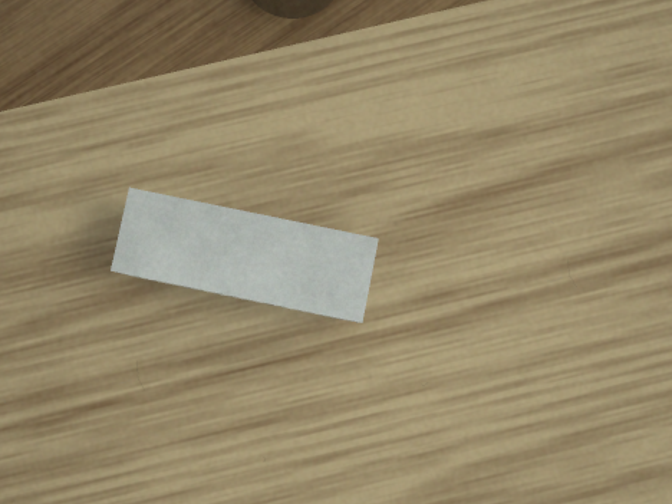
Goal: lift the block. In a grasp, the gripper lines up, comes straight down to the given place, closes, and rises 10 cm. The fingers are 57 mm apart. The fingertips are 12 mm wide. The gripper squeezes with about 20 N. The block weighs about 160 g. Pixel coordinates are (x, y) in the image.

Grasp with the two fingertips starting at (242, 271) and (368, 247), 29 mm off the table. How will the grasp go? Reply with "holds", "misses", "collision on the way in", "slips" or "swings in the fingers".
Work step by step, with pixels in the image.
Way in: a finger hits the block at (239, 282).
Answer: collision on the way in
